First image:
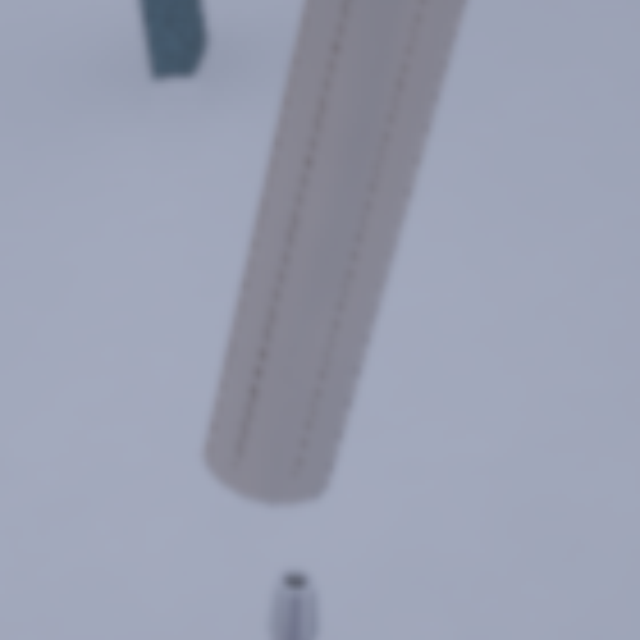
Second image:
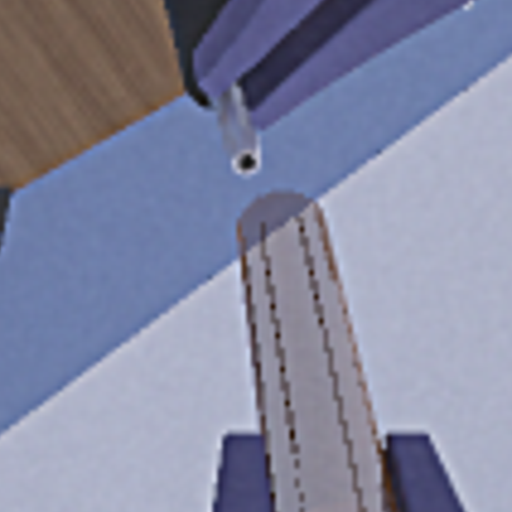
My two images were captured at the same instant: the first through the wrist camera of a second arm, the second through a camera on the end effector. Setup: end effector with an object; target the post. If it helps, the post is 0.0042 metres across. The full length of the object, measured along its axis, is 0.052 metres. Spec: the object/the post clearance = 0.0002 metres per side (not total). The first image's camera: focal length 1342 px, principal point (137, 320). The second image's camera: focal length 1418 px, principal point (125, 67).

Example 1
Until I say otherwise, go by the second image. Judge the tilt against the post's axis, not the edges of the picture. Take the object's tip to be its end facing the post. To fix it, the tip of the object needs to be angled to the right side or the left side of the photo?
It needs to be angled to the left side.
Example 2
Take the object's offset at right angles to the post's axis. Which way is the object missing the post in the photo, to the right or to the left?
It's missing it to the right.
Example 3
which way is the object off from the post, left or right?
right
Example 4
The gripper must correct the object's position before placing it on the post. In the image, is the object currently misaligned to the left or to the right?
To the right
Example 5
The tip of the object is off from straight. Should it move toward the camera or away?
toward
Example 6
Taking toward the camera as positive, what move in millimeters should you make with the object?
2.3 mm
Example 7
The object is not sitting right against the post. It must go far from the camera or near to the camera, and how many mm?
Near to the camera, by 2.3 mm.
